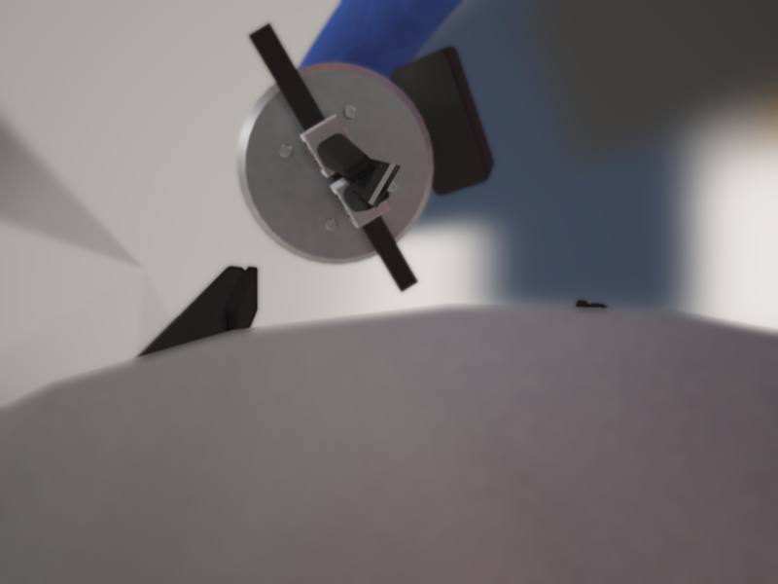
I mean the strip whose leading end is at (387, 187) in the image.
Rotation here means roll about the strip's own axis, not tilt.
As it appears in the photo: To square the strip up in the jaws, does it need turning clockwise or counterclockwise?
Clockwise
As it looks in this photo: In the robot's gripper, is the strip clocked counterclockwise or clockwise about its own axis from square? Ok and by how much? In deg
Counterclockwise, 29 degrees
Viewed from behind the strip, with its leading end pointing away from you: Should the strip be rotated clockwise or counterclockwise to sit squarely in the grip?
Counterclockwise
